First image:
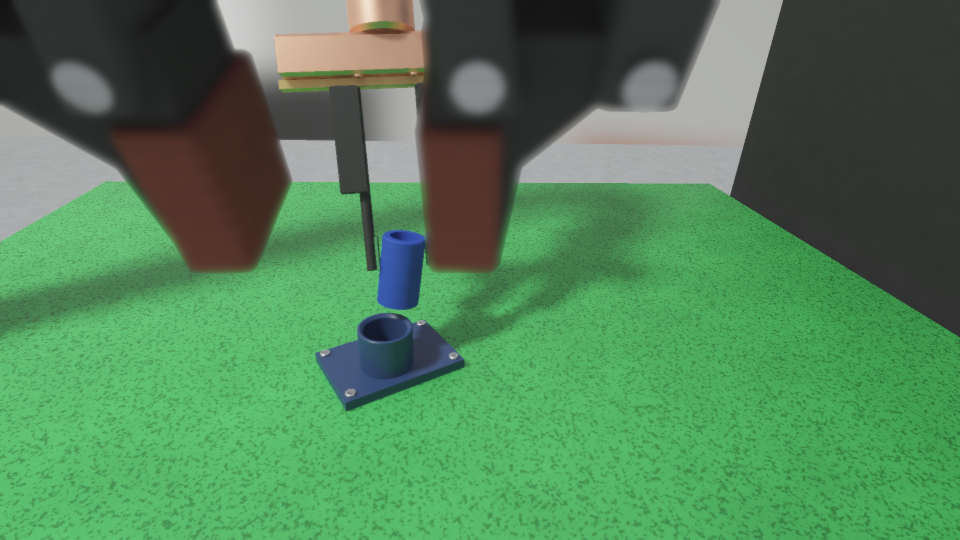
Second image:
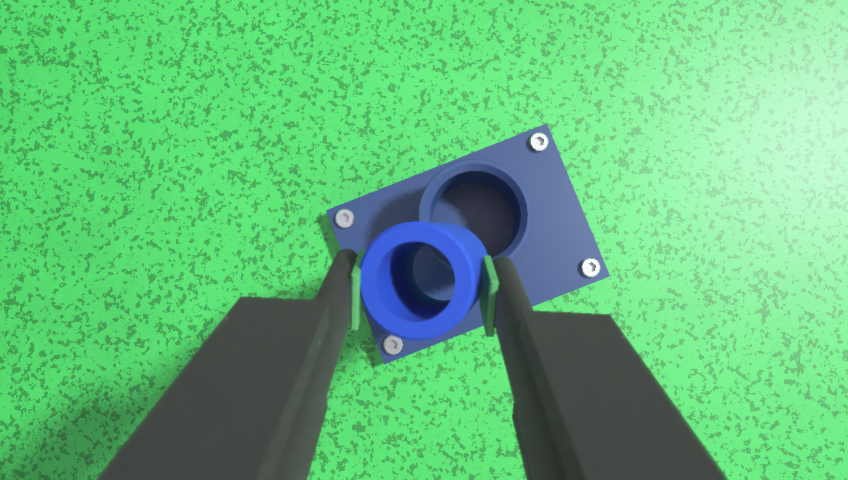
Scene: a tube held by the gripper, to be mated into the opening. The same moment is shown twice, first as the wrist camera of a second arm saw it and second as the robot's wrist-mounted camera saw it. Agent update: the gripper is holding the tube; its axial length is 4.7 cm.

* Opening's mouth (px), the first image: (385, 326)
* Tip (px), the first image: (397, 300)
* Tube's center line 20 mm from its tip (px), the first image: (400, 273)
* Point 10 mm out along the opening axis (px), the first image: (384, 314)
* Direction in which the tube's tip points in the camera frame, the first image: [-0.15, 0.93, 0.34]
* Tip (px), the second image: (443, 269)
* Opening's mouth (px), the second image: (475, 215)
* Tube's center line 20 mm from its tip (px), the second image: (433, 273)
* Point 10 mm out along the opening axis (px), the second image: (476, 211)
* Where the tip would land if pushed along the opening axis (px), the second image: (443, 269)
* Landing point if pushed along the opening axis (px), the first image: (398, 311)

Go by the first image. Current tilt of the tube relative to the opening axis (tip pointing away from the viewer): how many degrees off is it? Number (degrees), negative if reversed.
-6

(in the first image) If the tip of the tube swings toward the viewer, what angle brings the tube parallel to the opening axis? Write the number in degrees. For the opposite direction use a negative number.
-6

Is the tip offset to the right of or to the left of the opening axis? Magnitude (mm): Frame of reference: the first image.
Right, 9 mm

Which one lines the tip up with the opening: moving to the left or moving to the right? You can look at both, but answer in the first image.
Left

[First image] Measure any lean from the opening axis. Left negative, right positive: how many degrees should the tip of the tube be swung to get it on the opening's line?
7°

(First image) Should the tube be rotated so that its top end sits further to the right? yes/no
no

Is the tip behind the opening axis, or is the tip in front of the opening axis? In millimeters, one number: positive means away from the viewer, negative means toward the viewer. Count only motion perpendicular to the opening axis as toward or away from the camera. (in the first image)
+18

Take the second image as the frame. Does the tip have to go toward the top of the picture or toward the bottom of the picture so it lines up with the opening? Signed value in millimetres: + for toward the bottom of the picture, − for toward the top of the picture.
-17

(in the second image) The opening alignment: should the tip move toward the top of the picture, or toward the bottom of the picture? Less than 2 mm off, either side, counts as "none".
Up
